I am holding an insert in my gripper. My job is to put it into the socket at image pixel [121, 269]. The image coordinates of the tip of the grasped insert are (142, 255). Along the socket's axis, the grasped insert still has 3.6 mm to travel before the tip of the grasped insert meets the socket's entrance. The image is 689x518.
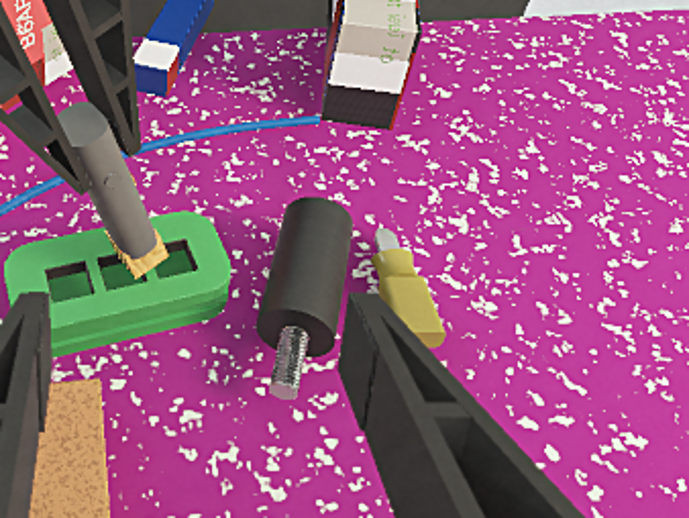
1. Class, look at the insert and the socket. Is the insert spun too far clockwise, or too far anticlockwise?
anticlockwise

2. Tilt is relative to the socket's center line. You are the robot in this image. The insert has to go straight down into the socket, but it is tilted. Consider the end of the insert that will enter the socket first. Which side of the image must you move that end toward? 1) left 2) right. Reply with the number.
1

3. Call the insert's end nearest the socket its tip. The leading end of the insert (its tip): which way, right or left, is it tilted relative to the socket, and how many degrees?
Right, 15°

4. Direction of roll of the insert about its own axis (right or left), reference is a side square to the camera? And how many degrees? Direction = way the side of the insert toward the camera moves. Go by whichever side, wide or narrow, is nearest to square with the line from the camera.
right, 11°

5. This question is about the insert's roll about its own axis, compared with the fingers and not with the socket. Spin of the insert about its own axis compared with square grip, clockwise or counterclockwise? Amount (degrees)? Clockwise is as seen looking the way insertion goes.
clockwise, 6°

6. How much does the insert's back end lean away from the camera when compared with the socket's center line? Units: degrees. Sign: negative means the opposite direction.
-5

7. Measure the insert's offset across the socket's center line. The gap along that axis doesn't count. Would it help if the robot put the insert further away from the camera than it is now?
No

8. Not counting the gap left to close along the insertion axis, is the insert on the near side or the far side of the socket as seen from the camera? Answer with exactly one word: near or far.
far

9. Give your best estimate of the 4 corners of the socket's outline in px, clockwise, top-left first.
(97, 258), (135, 250), (146, 281), (107, 290)

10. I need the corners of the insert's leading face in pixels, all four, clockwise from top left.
(117, 254), (148, 233), (167, 257), (136, 278)

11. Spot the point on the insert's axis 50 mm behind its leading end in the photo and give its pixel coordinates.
(104, 174)

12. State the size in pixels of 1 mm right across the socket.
2.6

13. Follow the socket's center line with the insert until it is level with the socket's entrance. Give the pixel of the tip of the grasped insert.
(142, 261)

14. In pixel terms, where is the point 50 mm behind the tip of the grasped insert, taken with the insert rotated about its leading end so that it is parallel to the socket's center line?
(143, 162)
